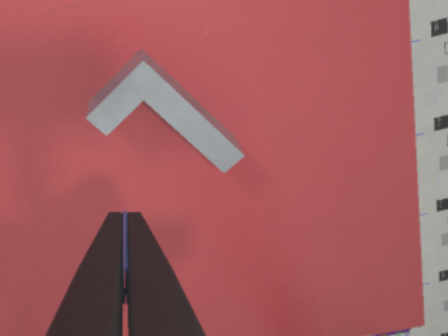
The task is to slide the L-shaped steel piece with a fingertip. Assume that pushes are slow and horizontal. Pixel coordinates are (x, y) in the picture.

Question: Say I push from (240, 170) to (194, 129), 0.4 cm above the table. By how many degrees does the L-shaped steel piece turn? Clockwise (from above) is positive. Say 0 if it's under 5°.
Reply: 0
